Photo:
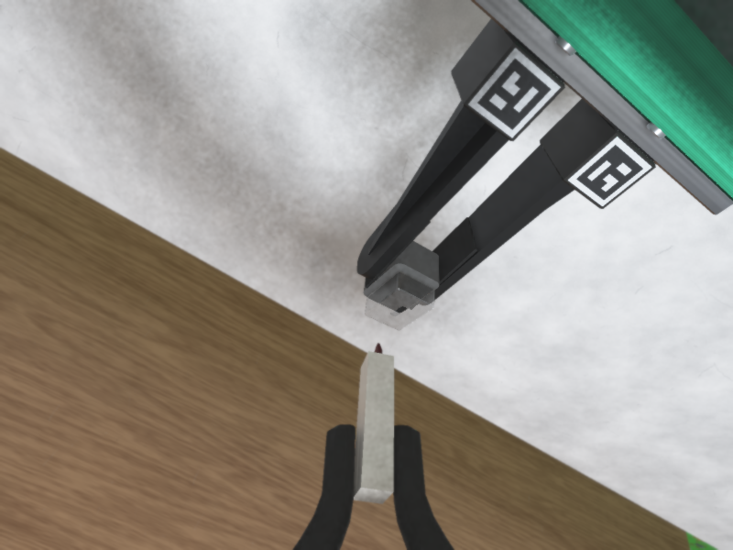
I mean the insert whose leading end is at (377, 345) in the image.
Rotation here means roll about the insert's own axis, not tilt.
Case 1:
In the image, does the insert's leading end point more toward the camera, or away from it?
Away
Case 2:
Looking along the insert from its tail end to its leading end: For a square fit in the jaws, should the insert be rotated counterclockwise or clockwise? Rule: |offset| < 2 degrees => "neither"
Counterclockwise
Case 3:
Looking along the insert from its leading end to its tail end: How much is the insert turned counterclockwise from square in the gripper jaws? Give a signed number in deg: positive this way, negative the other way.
14
